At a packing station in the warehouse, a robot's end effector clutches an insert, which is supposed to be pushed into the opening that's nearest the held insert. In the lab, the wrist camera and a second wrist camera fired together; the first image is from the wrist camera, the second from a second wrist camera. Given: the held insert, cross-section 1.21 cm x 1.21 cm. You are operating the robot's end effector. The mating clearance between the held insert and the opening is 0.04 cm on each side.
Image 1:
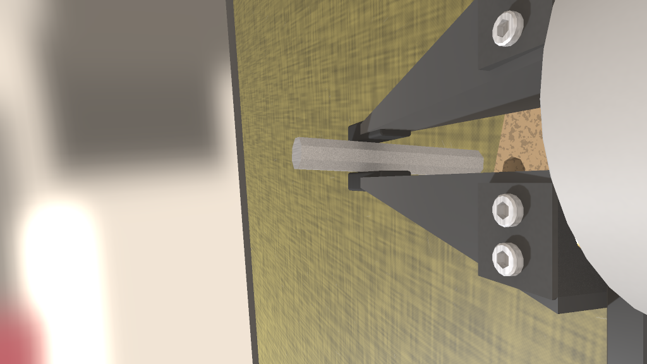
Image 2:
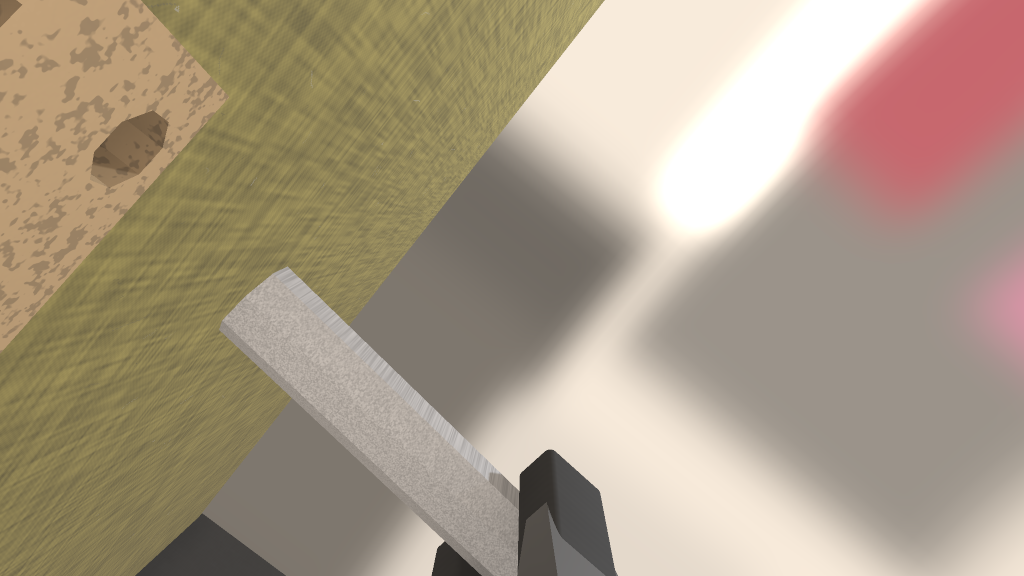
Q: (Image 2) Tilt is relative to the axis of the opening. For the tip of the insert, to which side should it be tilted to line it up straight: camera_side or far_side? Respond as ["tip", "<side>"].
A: ["tip", "far_side"]

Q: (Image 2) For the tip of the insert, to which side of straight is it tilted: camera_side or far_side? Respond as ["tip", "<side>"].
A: ["tip", "camera_side"]

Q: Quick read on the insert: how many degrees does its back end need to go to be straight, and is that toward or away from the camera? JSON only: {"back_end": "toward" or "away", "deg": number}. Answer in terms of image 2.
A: {"back_end": "toward", "deg": 5}

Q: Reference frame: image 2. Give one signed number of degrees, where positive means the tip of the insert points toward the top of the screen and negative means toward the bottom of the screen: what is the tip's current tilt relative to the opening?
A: 6

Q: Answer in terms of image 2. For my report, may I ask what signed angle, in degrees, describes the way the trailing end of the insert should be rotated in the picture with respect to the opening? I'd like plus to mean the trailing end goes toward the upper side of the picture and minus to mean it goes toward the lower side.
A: +6°

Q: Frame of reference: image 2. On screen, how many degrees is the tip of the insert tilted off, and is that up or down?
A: 6°, up

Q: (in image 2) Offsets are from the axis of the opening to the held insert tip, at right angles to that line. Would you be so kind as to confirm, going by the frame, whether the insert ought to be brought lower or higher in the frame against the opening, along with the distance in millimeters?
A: Higher, 6 mm
